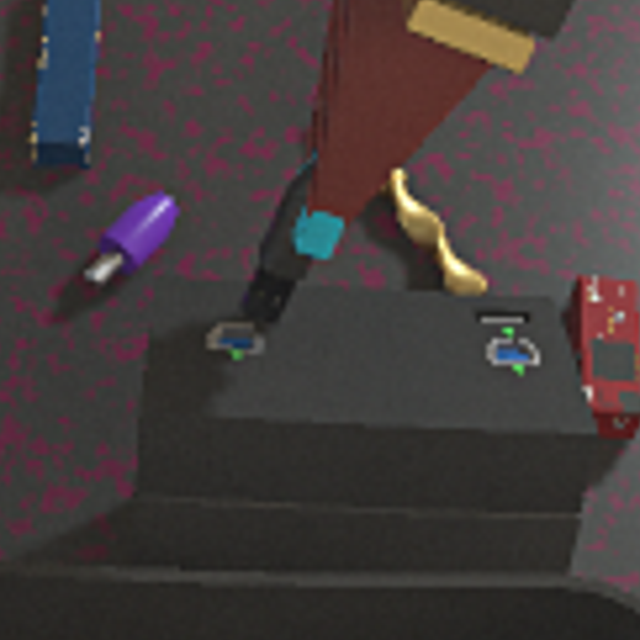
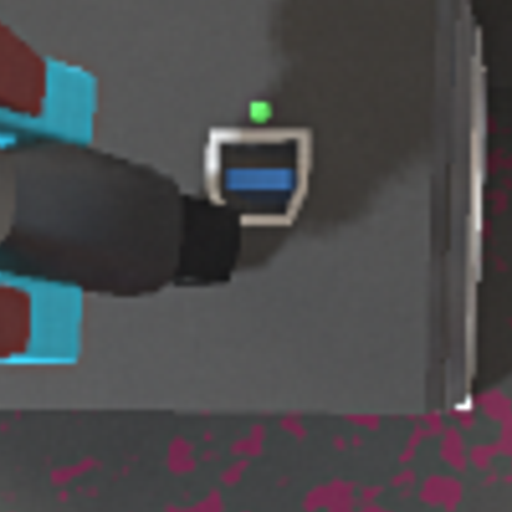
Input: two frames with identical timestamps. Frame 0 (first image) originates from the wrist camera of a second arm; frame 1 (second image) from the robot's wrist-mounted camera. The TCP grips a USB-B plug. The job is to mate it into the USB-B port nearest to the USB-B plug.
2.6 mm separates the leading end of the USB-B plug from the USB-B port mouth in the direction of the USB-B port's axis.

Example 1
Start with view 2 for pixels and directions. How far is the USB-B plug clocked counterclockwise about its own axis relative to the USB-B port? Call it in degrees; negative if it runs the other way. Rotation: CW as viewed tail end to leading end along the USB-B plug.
0

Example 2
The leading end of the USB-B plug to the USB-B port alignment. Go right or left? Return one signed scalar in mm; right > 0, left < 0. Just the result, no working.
4.6

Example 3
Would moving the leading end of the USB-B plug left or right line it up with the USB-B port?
Right

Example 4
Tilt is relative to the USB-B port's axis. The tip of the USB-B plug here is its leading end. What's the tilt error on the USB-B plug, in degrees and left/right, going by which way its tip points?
18° right

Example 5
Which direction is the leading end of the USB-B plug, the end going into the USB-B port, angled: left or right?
right

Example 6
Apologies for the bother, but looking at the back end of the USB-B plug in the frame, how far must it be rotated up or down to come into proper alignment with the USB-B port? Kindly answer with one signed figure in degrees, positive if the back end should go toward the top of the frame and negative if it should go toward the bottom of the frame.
-3°

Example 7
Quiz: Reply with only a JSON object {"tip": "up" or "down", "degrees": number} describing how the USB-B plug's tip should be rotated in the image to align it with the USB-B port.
{"tip": "up", "degrees": 3}

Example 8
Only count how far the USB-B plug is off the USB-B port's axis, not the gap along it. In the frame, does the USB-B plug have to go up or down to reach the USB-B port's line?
It has to go up in the frame.

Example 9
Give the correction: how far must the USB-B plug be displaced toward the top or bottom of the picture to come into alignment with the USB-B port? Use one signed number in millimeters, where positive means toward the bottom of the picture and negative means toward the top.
-7.3 mm
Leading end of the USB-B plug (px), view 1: (258, 309)
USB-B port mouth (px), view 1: (235, 337)
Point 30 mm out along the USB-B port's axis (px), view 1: (245, 205)
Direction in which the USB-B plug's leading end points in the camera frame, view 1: [-0.35, 0.83, 0.44]
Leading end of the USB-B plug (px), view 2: (206, 249)
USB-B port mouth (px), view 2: (257, 177)
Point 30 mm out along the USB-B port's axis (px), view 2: (182, 130)
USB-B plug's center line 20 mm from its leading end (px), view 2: (86, 221)
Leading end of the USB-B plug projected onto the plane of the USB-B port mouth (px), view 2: (212, 251)
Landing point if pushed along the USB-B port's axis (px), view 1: (257, 320)
